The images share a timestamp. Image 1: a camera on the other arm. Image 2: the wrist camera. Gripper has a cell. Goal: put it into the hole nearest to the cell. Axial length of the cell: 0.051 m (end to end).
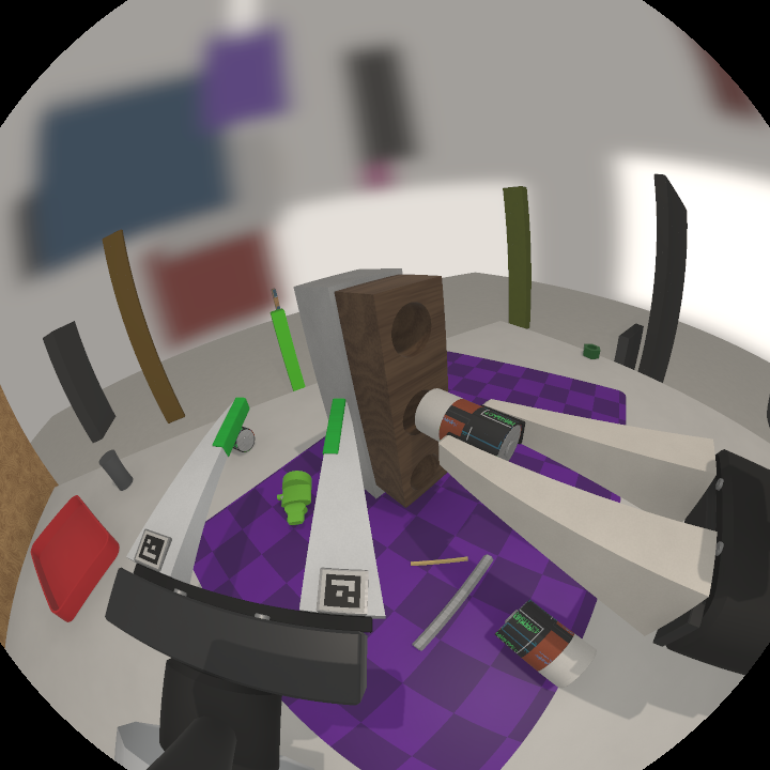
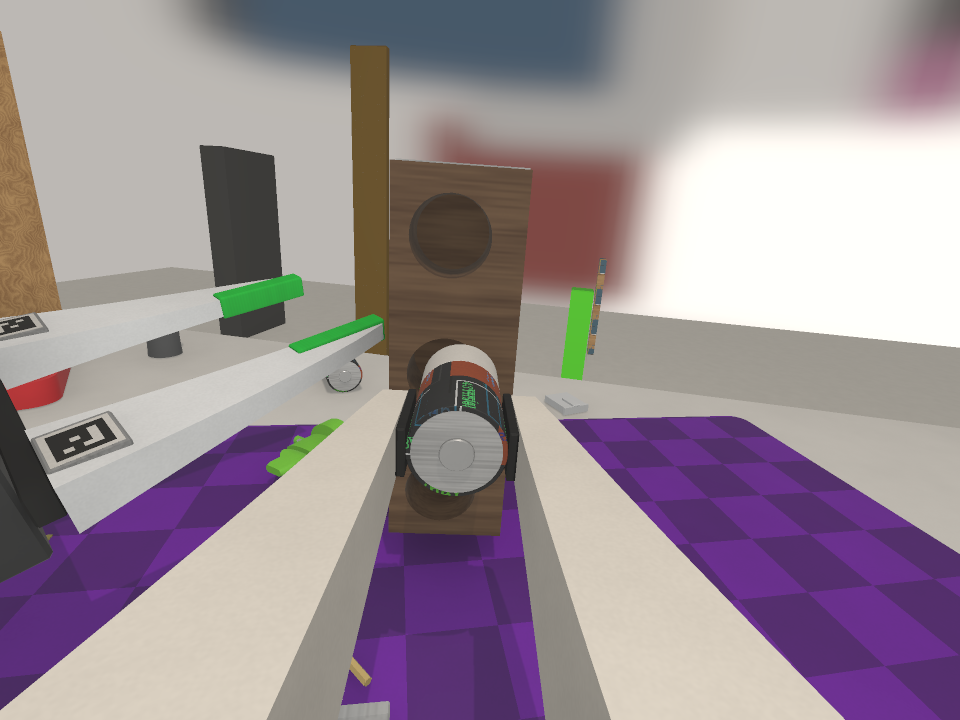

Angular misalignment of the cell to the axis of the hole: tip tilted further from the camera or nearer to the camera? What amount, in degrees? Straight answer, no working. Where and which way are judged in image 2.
1° nearer
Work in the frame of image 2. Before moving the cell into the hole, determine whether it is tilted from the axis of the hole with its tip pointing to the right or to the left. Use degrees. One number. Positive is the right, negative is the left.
0
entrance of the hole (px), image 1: [420, 412]
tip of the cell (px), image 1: [430, 410]
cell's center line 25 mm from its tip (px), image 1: [466, 427]
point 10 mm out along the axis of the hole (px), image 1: [434, 419]
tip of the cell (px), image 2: [460, 379]
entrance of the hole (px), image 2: [444, 375]
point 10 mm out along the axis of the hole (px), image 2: [443, 385]
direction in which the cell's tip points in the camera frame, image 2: [-0.03, -0.33, 0.94]
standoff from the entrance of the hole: 2.3 mm
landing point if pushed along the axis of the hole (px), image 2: [460, 376]
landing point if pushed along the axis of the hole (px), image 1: [427, 408]
